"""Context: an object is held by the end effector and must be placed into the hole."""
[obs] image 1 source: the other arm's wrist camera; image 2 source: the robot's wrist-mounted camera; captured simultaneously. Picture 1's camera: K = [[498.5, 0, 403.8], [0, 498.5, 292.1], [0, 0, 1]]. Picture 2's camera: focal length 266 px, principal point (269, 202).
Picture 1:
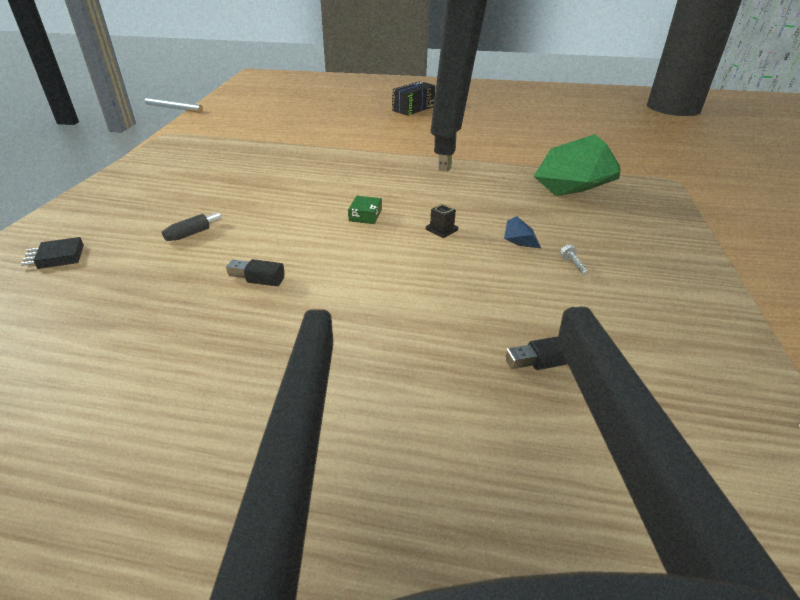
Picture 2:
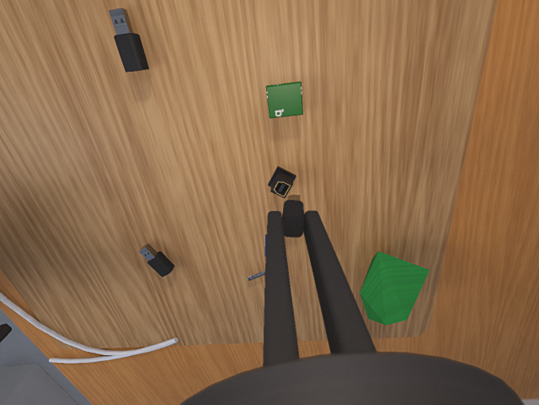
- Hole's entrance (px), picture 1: (443, 209)
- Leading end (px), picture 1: (444, 169)
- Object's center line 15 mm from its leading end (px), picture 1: (445, 146)
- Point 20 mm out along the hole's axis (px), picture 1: (445, 180)
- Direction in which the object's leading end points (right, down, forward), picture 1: [0.01, 0.77, 0.64]
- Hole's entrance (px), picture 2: (281, 188)
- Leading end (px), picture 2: (293, 200)
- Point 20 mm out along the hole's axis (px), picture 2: (281, 201)
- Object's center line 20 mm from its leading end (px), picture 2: (293, 216)
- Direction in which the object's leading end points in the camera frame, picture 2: [0.10, -0.44, 0.89]
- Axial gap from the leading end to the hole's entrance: 2.4 cm
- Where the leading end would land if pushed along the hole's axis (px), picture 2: (292, 184)
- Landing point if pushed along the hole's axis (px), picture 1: (441, 203)
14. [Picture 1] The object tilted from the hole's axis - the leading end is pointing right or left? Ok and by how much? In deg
2 degrees right
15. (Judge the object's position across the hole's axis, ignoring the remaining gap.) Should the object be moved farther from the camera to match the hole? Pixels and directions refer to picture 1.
No
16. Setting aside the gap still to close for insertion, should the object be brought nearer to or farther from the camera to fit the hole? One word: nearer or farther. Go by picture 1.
nearer
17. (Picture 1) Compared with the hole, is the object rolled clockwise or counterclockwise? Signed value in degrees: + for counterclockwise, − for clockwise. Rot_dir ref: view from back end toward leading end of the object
26
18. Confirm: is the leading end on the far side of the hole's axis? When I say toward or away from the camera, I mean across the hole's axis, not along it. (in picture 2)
No
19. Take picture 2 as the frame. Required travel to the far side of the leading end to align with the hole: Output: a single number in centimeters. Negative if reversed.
0.3
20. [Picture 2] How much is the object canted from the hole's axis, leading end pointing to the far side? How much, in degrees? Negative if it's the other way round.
1
